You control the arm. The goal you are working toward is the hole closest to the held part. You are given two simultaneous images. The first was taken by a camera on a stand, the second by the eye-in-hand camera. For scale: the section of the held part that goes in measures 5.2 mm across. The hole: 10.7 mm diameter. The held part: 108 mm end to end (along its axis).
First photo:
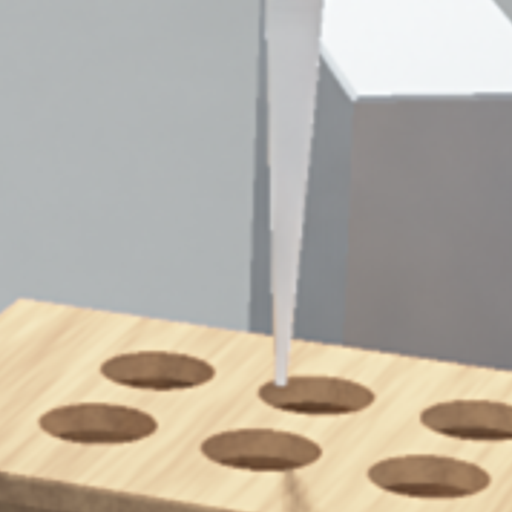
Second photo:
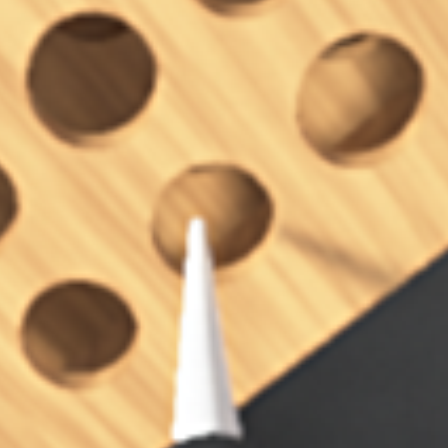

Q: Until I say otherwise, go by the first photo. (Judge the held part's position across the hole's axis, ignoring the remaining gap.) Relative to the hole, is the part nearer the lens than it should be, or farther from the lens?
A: Farther
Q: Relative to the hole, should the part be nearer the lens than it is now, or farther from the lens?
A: Nearer
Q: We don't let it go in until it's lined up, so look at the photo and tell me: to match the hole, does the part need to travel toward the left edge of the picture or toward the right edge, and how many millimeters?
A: Toward the left edge, 1.5 mm
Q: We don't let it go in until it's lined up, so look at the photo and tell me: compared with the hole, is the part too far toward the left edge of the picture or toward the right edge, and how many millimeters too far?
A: Toward the right edge, 1.5 mm
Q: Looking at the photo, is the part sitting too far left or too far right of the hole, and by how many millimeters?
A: Too far right, 1.5 mm
